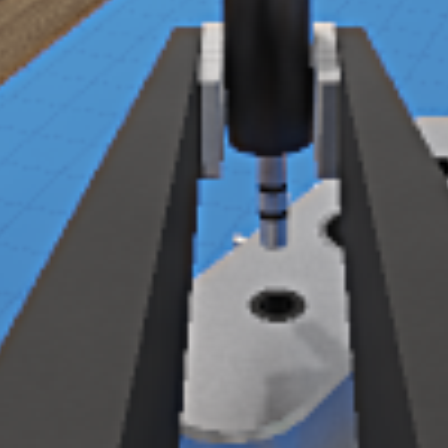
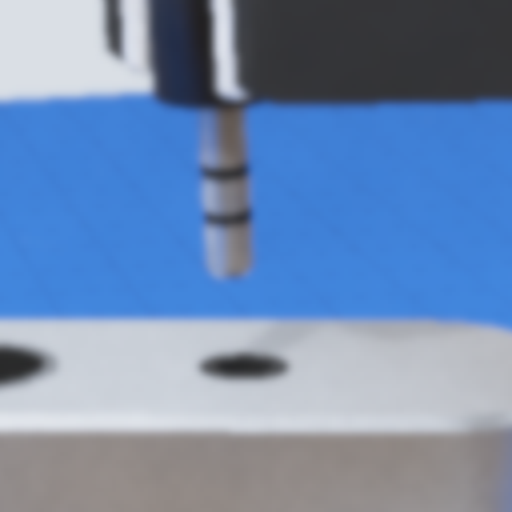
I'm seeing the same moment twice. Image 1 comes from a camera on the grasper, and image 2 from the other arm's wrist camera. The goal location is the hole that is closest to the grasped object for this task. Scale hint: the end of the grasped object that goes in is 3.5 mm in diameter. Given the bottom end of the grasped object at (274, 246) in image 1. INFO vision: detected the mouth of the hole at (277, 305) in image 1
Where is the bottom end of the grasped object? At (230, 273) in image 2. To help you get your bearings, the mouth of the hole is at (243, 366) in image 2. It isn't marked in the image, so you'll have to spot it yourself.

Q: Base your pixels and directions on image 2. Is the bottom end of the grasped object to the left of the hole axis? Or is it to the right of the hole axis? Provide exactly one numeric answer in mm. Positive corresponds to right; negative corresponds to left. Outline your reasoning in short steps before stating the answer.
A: Tip at (230, 273), hole at (243, 366)
Gap along the axis ≈ 7.5 mm
Pushed straight in, it lands at (231, 370)
Its miss has a component of 12.2 px left
Scale that way ≈ 13.39 px/mm
Offset = 12.2 / 13.39 = 0.9 mm
=> -0.9
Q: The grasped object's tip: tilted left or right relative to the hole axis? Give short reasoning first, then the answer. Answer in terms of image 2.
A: Tip at (230, 273)
10 mm back along its center line: (223, 144)
If it were straight, that would be at (229, 141)
The difference has a component of 5.6 px left
At about 13.67 px/mm, that's 5.6 / 13.67 = 0.4 mm
Its top leans asin(0.4 / 10) = 2° that way, so its tip points right
=> Right
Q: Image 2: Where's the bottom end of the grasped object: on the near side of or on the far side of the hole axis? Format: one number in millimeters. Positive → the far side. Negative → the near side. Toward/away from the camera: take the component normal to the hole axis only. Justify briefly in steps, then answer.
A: Image 2: tip at (230, 273), hole at (243, 366)
Image 1: tip at (274, 246), hole at (277, 305)
Let g be the gap along the axis, d the offset away from image 2's camera, and s the offset to the right in image 2
s ≈ -0.9 mm
In image 2 it looks 6.9 mm out along the axis: 0.95 g + 0.3 d = 6.9
In image 1 it looks -0.3 mm across the axis (right is positive): 0.84 d - 0.55 s = -0.3
Solving: g = 7.6 mm, d = -0.9 mm
=> -0.9
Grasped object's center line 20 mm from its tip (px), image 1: (269, 89)
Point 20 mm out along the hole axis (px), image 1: (277, 159)
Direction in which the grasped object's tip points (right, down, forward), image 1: [0.03, 0.94, 0.35]
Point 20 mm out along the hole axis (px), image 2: (241, 105)
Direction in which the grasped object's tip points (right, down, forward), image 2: [0.07, 0.97, 0.25]
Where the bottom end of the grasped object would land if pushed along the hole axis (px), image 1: (274, 298)
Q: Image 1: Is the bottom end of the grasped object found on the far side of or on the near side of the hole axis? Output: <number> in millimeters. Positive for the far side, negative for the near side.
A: +1.3
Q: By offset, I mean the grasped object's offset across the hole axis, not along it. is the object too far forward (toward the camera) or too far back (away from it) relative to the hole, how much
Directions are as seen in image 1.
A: too far back, 1.3 mm
